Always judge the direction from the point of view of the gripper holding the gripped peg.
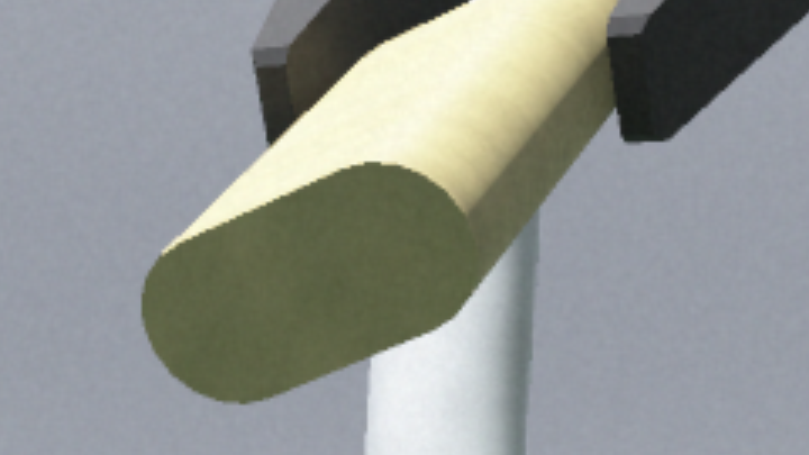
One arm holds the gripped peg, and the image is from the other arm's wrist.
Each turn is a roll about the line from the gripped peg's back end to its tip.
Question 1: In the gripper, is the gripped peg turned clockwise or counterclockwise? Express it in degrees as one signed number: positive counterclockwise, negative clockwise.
-21
